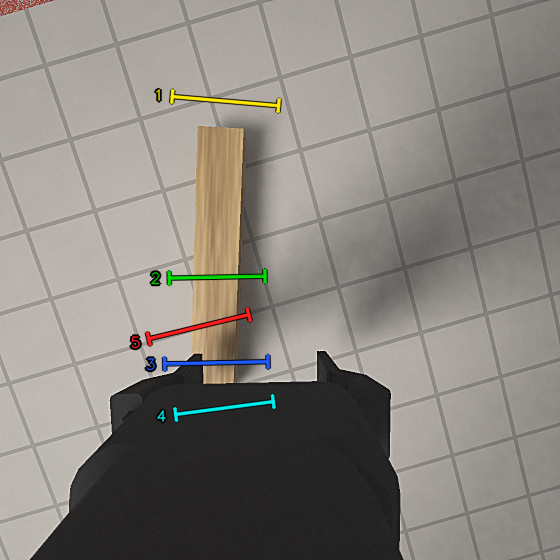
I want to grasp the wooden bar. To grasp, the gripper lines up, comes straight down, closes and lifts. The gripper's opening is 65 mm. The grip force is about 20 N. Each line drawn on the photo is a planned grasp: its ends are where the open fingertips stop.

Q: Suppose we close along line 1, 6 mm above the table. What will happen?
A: The fingers miss it, and close on air.
